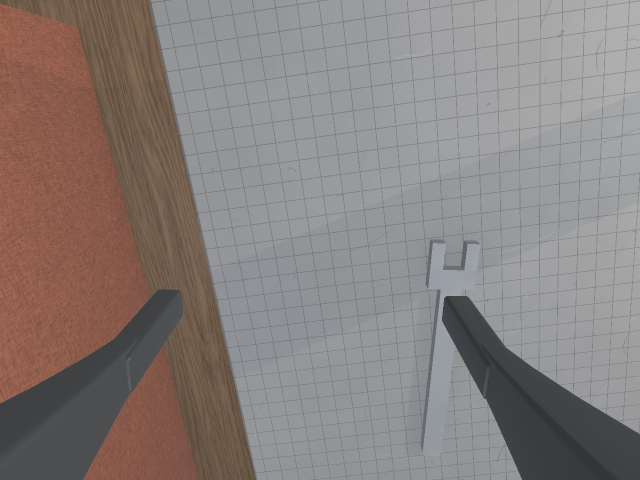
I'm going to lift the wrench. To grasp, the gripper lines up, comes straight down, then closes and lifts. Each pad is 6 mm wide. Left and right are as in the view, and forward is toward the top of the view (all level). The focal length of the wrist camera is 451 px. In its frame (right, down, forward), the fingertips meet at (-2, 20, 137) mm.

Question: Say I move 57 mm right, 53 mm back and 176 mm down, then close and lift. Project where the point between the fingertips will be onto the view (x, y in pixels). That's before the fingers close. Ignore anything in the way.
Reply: (398, 266)

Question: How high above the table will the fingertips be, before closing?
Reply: 4 mm

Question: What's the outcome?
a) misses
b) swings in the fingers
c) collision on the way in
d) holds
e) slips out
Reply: c
